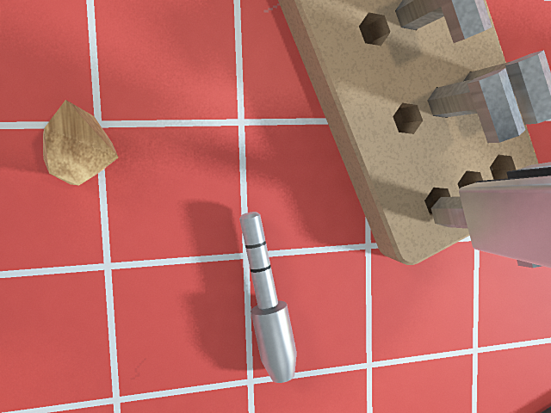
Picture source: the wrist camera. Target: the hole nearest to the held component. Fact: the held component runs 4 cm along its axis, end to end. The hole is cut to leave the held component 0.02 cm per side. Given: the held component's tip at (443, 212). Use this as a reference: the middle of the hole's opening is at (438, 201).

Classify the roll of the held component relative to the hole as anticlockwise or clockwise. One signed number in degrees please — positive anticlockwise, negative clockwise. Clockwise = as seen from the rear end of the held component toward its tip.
-9
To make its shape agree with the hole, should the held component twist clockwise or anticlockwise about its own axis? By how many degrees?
anticlockwise, 9°
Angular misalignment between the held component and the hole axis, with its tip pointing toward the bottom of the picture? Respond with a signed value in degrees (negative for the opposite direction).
6
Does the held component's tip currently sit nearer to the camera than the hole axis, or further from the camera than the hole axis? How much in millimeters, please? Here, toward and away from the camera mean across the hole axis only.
further, 1.0 mm
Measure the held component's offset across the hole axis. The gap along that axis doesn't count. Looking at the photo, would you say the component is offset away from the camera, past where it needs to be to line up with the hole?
Yes
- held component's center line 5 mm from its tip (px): (453, 212)
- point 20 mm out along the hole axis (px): (479, 208)
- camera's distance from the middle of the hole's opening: 16.4 cm
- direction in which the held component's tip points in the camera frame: [-0.26, 0.00, 0.96]
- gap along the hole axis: 1.9 mm
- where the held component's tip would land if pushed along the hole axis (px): (440, 211)
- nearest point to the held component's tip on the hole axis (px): (442, 202)
